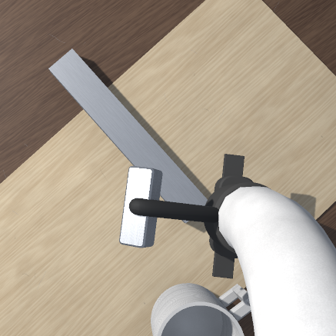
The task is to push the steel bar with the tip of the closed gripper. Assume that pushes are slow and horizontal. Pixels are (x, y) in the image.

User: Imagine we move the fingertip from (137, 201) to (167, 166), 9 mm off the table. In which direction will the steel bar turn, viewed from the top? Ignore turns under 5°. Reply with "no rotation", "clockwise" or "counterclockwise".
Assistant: counterclockwise
